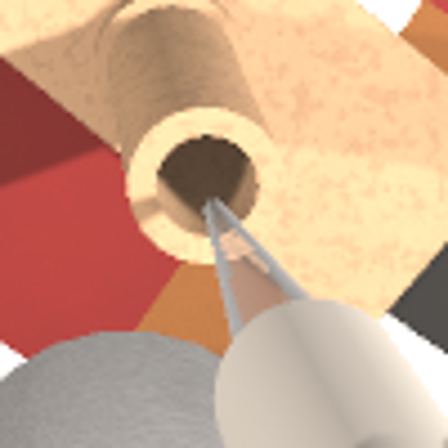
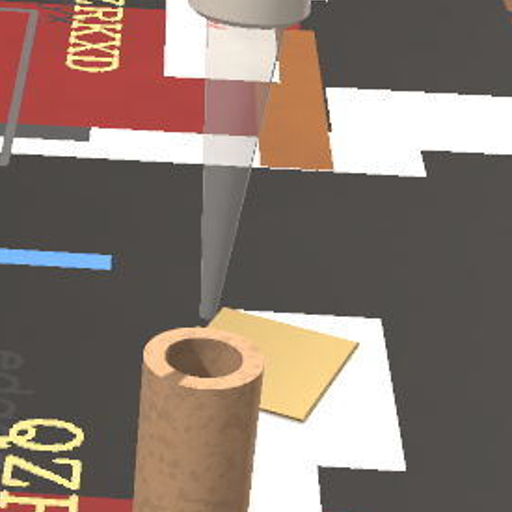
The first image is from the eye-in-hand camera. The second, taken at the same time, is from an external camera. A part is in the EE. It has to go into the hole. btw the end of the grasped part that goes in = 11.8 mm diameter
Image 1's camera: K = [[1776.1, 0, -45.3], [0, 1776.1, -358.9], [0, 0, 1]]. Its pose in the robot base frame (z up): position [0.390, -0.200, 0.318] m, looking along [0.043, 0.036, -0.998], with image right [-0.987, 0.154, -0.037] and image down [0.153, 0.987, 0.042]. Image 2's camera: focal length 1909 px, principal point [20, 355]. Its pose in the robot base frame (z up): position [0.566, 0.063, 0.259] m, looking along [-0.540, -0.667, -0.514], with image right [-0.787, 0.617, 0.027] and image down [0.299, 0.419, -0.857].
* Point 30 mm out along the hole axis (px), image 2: [218, 187]
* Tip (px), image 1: [214, 209]
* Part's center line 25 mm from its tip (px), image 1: [256, 289]
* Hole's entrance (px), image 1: [207, 185]
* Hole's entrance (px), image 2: [203, 357]

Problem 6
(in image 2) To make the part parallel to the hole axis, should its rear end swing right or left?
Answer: Left
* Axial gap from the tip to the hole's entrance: 7.6 mm
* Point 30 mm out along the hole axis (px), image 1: [237, 285]

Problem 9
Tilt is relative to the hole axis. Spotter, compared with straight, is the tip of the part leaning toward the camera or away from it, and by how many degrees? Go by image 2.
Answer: Toward the camera, 4°
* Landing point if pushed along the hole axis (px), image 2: [204, 357]
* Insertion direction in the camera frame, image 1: [0.04, -0.04, 1.00]
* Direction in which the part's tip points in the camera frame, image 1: [-0.03, -0.01, 1.00]
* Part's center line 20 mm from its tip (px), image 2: [222, 199]
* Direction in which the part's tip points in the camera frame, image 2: [-0.07, 0.88, 0.46]
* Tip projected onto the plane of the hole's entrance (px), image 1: [207, 186]
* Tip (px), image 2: [207, 316]
